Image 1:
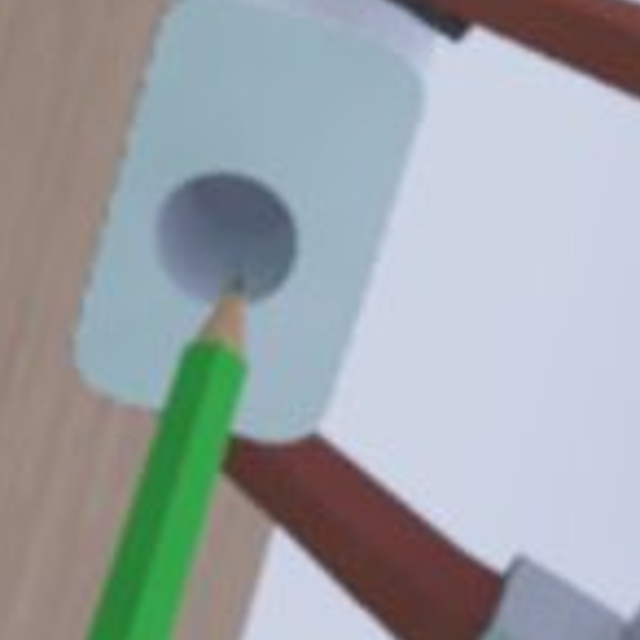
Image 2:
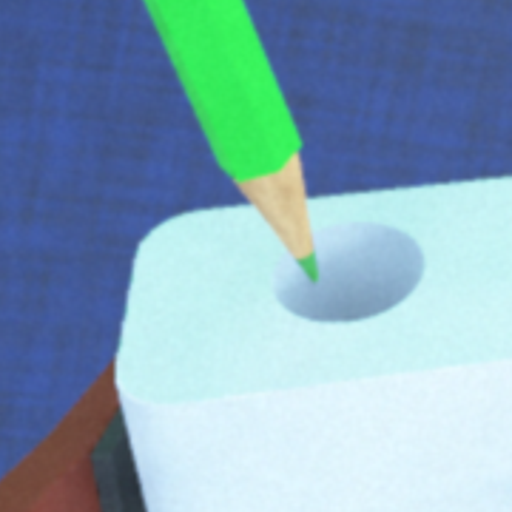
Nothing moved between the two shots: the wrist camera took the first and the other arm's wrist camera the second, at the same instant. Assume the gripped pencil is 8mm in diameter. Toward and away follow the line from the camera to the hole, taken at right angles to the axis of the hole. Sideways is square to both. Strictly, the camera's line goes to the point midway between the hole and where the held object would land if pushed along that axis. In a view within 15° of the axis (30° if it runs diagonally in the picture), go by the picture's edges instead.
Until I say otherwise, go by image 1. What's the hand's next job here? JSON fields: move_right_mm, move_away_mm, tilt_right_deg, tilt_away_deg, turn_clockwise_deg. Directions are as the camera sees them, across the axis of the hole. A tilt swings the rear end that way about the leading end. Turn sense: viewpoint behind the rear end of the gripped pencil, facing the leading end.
{"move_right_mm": -2.8, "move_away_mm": -3.1, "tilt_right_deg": -1, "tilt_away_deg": -12, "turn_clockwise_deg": 0}
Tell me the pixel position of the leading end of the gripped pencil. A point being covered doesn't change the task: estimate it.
(240, 279)
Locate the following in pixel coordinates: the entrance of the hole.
(225, 240)
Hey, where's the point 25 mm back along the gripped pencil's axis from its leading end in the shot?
(198, 415)
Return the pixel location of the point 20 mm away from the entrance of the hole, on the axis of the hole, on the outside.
(200, 311)
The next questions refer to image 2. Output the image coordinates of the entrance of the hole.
(349, 270)
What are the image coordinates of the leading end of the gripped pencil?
(315, 279)
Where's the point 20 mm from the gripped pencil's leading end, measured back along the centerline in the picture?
(251, 132)
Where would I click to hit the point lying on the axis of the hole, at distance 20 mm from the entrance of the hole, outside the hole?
(329, 118)
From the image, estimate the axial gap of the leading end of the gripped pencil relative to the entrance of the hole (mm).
2
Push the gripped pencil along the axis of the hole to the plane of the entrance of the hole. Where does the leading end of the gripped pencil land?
(317, 291)
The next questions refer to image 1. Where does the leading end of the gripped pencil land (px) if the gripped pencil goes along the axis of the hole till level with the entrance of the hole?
(241, 274)
